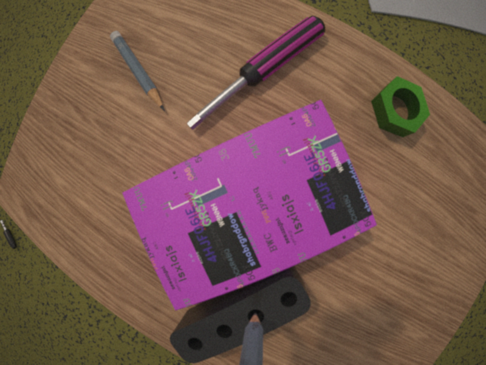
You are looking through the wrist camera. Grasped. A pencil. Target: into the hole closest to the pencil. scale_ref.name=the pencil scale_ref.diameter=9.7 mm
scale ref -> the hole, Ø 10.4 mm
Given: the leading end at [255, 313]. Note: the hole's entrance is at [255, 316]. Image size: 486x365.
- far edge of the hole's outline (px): [255, 323]
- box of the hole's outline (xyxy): [247, 309, 264, 323]
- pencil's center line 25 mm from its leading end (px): [253, 331]
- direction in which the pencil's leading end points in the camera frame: [0.07, 0.08, 0.99]
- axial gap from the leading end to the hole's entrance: 4.7 mm
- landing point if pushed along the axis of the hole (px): [255, 310]
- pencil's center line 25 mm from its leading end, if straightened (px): [253, 333]
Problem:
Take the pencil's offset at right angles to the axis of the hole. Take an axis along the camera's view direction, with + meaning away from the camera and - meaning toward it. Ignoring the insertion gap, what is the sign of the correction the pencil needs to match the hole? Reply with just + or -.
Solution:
+
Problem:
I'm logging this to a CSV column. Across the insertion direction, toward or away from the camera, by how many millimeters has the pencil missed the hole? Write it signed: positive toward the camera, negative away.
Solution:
4.2
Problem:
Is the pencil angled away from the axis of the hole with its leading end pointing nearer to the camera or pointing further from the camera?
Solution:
further
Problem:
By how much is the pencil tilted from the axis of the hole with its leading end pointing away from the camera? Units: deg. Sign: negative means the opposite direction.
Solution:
3
